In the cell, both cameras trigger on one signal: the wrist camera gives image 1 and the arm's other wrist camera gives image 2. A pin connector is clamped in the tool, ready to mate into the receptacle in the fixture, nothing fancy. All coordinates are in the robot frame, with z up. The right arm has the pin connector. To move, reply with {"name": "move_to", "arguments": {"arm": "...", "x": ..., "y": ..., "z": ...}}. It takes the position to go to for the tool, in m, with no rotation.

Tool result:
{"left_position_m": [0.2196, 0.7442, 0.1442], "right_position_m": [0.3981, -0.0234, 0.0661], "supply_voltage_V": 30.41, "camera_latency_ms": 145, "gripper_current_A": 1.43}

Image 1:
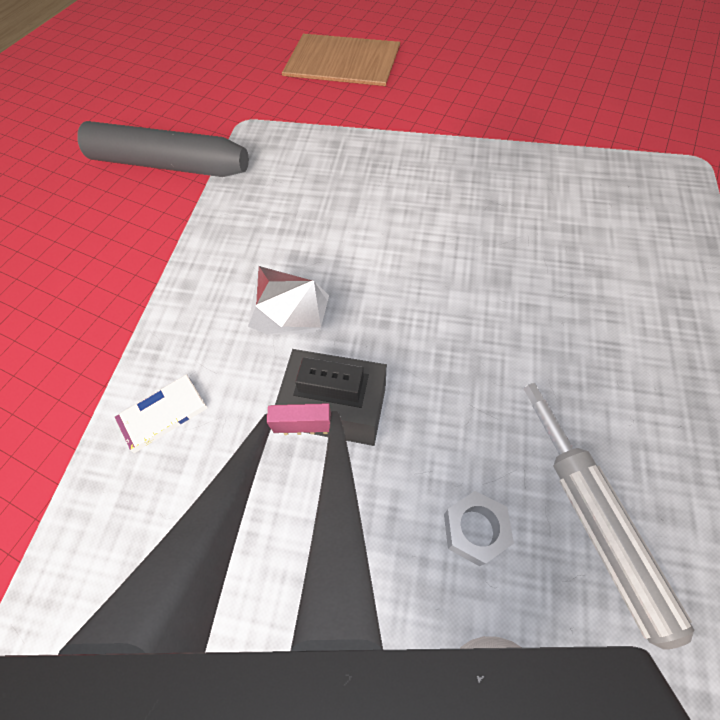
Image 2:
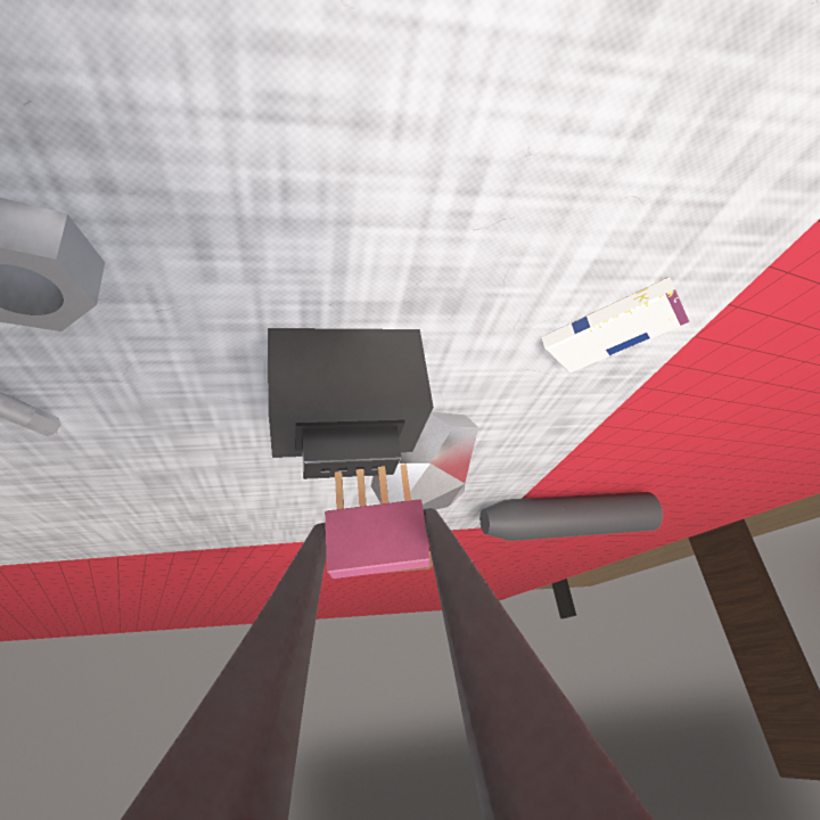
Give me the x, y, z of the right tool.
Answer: [0.3981, -0.0234, 0.0661]

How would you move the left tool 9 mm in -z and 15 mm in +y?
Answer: {"name": "move_to", "arguments": {"arm": "left", "x": 0.2196, "y": 0.7592, "z": 0.1352}}
